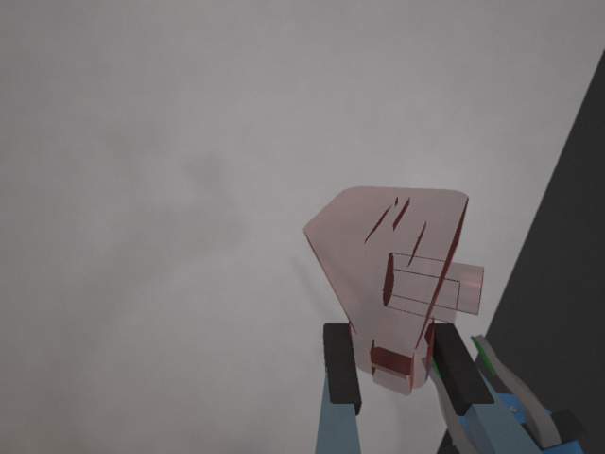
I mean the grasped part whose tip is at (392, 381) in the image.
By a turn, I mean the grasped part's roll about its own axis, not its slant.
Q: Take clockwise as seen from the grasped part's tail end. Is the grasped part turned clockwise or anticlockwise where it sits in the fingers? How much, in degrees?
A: 31° clockwise
